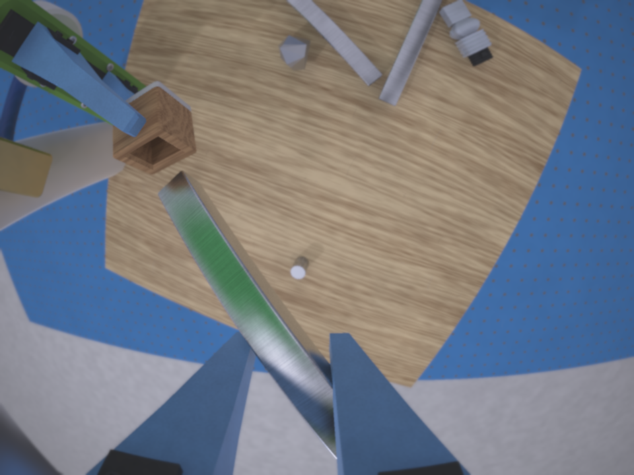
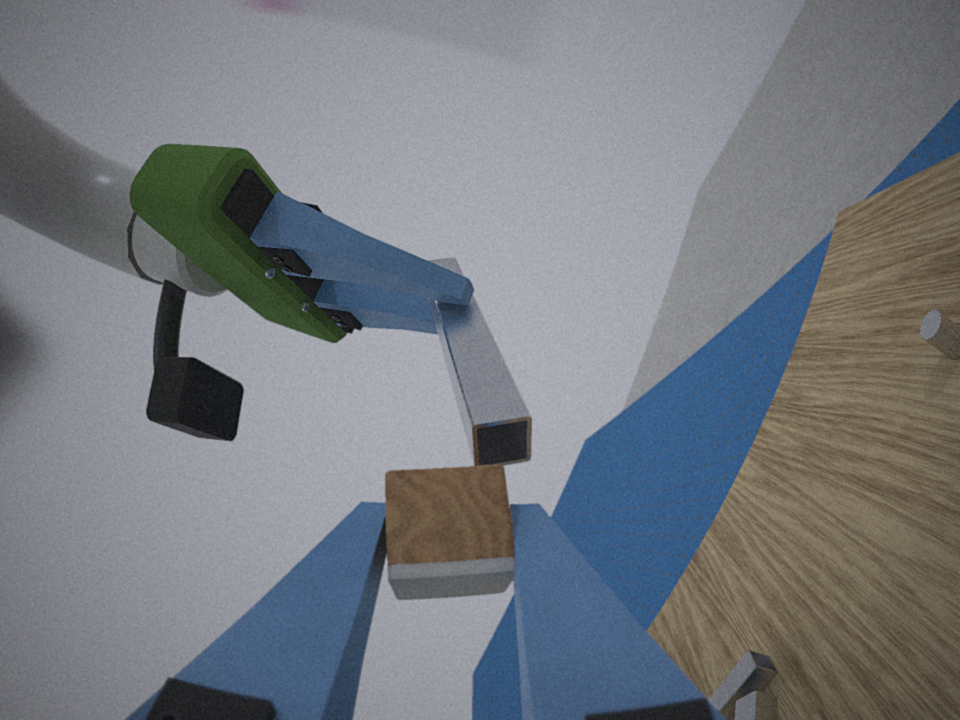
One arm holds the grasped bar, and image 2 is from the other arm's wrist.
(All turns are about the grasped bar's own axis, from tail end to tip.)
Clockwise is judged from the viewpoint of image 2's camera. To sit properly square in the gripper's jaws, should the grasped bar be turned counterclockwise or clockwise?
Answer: Counterclockwise

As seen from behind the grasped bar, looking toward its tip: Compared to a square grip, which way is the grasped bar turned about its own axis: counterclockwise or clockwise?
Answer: Counterclockwise
